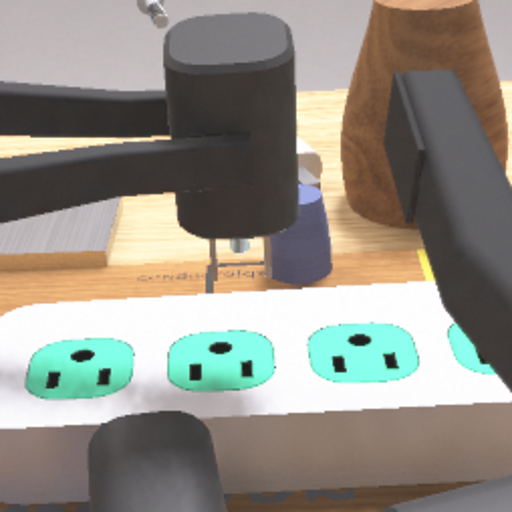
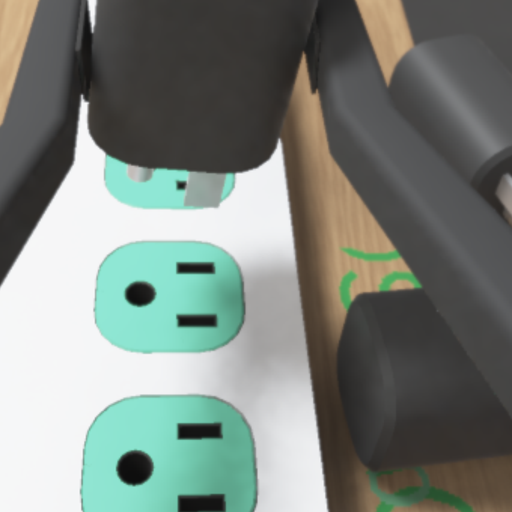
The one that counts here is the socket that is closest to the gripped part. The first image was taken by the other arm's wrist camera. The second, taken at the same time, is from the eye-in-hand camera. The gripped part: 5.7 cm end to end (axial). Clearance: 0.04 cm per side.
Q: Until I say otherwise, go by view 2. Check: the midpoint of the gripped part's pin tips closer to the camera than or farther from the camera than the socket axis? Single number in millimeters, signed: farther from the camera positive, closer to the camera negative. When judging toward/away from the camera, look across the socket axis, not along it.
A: +6.4
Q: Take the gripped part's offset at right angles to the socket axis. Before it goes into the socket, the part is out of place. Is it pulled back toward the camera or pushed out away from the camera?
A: Pushed out
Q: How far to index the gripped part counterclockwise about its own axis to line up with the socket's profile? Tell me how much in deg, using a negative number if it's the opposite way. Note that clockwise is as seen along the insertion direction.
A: 0
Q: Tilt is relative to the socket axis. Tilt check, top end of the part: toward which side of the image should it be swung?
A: Left
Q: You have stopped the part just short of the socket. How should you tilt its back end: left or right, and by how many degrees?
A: Left, 5°
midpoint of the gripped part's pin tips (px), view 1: (240, 262)
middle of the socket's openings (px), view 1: (220, 359)
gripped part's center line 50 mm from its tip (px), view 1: (229, 68)
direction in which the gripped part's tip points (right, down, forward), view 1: [0.07, 0.85, 0.52]
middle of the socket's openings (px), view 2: (170, 293)
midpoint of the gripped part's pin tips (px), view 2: (172, 177)
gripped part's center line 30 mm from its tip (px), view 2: (194, 49)
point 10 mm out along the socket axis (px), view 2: (171, 261)
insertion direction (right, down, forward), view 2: [-0.09, 0.73, 0.68]
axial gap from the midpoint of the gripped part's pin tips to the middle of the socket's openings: 26.5 mm
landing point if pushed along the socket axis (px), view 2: (168, 267)
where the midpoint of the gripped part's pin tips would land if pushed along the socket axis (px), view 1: (246, 357)
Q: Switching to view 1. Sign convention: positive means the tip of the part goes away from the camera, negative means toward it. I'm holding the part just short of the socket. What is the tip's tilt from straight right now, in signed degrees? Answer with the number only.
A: 5
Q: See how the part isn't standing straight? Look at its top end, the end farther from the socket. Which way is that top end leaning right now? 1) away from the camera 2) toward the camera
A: 2
